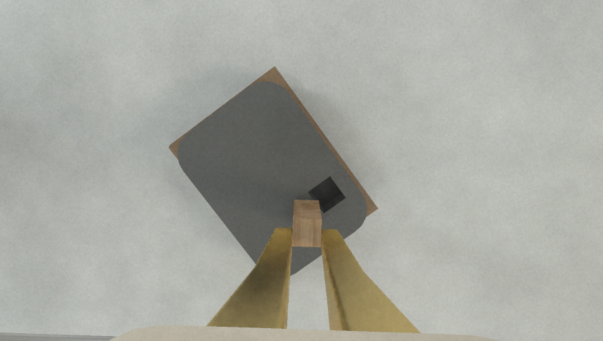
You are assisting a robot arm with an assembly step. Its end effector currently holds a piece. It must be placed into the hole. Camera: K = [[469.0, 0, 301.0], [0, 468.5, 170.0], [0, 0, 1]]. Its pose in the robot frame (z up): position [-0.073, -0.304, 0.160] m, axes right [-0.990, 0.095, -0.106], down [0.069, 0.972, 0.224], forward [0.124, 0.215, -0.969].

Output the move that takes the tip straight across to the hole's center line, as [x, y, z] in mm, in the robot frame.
[-9.0, -5.8, -1.4]
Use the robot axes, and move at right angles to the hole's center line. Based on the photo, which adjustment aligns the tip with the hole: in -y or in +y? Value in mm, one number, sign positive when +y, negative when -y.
-6
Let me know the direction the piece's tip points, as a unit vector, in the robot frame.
[0.11, 0.07, -0.99]
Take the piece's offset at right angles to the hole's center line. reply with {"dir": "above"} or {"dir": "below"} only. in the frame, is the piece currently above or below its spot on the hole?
{"dir": "below"}
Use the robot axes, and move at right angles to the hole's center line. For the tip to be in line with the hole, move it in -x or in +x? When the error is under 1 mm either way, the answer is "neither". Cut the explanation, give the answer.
-x
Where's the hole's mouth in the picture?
(326, 195)
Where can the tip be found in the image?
(306, 211)
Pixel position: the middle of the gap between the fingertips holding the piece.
(306, 233)
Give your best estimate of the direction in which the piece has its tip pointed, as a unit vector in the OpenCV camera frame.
[0.00, -0.15, 0.99]
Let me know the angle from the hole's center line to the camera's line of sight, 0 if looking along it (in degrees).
12 deg
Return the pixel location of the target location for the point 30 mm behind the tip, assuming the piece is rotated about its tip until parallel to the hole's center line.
(306, 232)
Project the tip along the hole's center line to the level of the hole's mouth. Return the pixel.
(306, 210)
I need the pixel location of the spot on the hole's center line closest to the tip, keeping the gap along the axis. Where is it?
(327, 195)
